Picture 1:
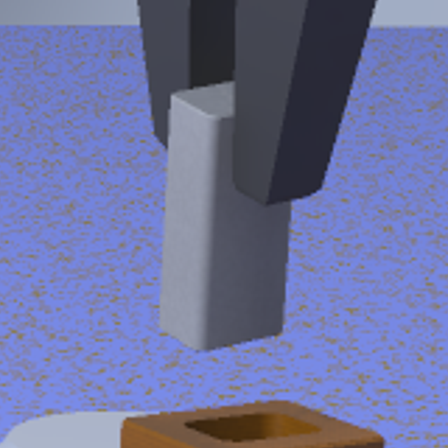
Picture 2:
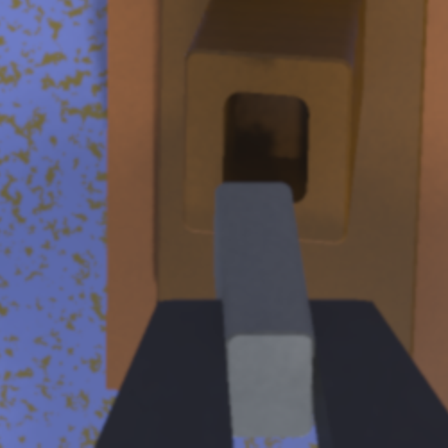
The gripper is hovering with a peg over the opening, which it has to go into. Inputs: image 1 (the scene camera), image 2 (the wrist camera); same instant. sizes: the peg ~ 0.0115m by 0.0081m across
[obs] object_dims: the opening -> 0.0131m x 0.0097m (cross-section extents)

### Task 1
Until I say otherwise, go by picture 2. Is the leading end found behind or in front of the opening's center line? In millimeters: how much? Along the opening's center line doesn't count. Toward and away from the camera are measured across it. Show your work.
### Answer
Picture 2: leading end at (252, 228), opening at (265, 148)
Picture 1: leading end at (220, 330), opening at (252, 426)
Let g be the gap along the axis, d the offset away from picture 2's camera, and s the offset to the right in picture 2
s ≈ 0.7 mm
In picture 2 it looks 8.6 mm out along the axis: 0.41 g + 0.91 d = 8.6
In picture 1 it looks 10.0 mm out along the axis: 0.97 g - 0.1 d - 0.22 s = 10.0
Solving: g = 10.9 mm, d = 4.5 mm
Final answer: behind, 4.5 mm

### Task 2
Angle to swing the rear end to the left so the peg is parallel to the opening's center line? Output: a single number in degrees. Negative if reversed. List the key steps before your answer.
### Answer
Leading end at (252, 228)
20 mm back along its center line: (265, 345)
If it were straight, that would be at (229, 323)
The difference has a component of 39.8 px to the right
At about 10.61 px/mm, that's 39.8 / 10.61 = 3.8 mm
Its rear end leans asin(3.8 / 20) = 11° that way, so its leading end points to the left
Final answer: 11

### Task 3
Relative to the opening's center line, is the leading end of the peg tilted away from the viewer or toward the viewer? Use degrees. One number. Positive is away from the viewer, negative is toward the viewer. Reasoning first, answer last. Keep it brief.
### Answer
If it were straight, the peg would be seen about 27° from end-on
It's seen about 32° from end-on
Its rear end leans 32 - 27 = 5° away from the viewer, so its leading end points toward the viewer
Final answer: -5

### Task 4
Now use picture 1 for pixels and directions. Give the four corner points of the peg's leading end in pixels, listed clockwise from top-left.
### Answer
(153, 326), (243, 306), (287, 334), (197, 354)

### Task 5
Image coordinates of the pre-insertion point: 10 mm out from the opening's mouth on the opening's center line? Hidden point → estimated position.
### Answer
(257, 335)

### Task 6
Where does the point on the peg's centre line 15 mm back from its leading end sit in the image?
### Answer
(228, 197)

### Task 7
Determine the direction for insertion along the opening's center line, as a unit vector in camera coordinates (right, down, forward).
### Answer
[-0.03, 0.98, 0.21]

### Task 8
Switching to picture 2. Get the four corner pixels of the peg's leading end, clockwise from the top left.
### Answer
(214, 181), (291, 181), (288, 275), (213, 275)

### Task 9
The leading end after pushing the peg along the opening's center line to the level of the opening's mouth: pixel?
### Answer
(262, 185)

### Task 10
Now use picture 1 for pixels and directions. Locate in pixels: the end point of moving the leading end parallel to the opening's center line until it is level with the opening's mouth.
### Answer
(215, 430)
